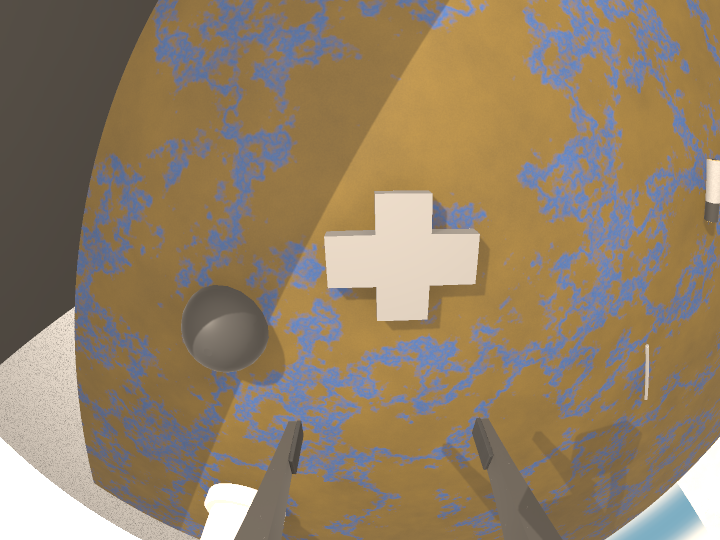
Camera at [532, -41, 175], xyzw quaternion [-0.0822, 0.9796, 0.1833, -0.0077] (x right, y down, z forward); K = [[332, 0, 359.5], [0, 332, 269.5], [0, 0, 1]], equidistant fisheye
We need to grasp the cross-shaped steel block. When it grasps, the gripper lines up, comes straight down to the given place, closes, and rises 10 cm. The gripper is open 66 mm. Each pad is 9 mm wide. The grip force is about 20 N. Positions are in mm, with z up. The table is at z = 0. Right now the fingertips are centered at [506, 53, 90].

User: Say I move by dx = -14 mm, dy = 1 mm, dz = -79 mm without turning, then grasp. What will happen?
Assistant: The fingers miss it, and close on air.

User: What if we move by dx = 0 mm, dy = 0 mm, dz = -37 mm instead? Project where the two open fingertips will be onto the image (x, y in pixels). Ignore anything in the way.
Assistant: [314, 369] and [454, 368]

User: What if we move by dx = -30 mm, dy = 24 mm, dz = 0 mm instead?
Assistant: [367, 471] and [511, 459]

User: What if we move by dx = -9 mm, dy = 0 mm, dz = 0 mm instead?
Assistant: [325, 432] and [493, 426]

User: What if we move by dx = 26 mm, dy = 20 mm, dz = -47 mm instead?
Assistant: [266, 377] and [391, 381]
